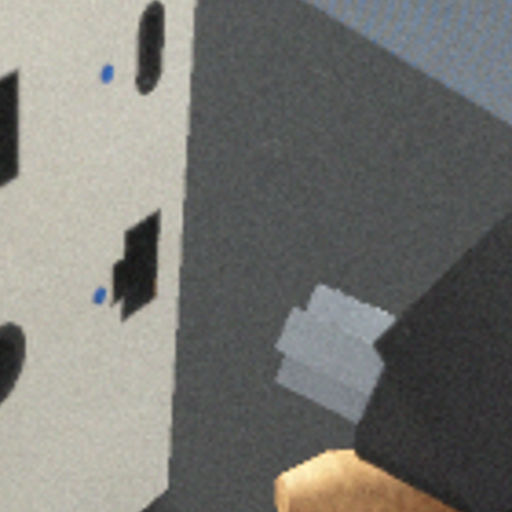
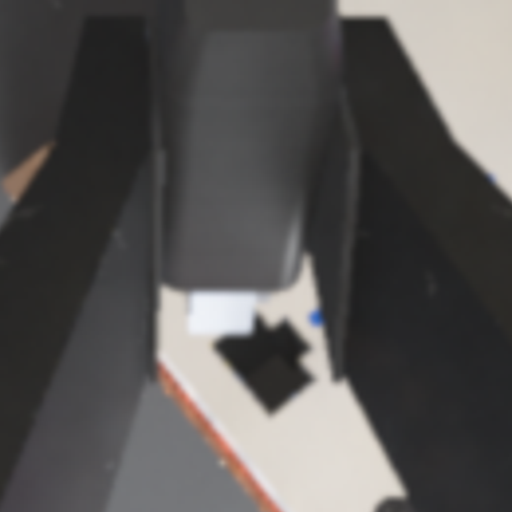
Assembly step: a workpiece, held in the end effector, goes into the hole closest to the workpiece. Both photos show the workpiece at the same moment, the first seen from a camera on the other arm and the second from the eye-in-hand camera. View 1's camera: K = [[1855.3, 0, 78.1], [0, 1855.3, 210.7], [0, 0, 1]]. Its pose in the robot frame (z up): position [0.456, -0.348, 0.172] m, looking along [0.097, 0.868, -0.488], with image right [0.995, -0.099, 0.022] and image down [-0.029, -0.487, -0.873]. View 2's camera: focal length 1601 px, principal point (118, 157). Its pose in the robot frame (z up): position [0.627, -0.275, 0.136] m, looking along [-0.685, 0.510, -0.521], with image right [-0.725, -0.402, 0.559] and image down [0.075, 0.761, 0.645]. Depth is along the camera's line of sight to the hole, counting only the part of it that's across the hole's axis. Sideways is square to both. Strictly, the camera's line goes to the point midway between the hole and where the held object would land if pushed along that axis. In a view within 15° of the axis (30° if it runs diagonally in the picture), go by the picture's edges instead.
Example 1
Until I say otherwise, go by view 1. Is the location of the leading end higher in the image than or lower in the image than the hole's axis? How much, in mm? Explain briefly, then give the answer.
Leading end at (312, 338), hole at (140, 265)
Gap along the axis ≈ 23.0 mm
Pushed straight in, it lands at (140, 271)
Its miss has a component of 5.7 px down in the image
Scale that way ≈ 8.62 px/mm
Offset = 5.7 / 8.62 = 0.7 mm
=> 0.7 mm lower
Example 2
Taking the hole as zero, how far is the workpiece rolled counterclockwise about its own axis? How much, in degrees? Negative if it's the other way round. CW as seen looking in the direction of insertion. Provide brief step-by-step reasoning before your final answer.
Across its leading end, its midline runs from (291, 386) to (333, 289)
Matched to the hole, that would run from (312, 384) to (312, 291)
So it's rolled about 35° clockwise
=> -35
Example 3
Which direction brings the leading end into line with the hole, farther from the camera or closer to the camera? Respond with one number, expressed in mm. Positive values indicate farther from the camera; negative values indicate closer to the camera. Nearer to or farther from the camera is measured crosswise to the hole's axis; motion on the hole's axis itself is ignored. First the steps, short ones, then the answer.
View 1: leading end at (312, 338), hole at (140, 265)
View 2: leading end at (217, 284), hole at (262, 362)
Let g be the gap along the axis, d the offset away from view 1's camera, and s the offset downward in view 1
s ≈ 0.7 mm
In view 1 it looks 20.5 mm out along the axis: 0.88 g + 0.47 d = 20.5
In view 2 it looks -0.1 mm across the axis (right is positive): -0.9 d + 0.43 s = -0.1
Solving: g = 23.1 mm, d = 0.4 mm
=> -0.4
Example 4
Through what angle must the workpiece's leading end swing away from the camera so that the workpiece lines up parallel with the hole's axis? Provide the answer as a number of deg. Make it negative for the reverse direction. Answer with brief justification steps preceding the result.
If it were straight, the workpiece would be seen about 68° from end-on
It's seen about 52° from end-on
Its rear end leans 68 - 52 = 16° closer to the camera, so its leading end points farther from the camera
=> -16
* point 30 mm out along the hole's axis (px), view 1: (370, 354)
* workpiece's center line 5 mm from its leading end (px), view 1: (345, 354)
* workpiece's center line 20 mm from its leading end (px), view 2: (228, 191)
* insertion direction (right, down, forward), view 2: [0.27, 0.45, 0.85]
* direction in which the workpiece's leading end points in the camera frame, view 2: [0.00, 0.52, 0.85]
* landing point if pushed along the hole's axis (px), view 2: (259, 357)
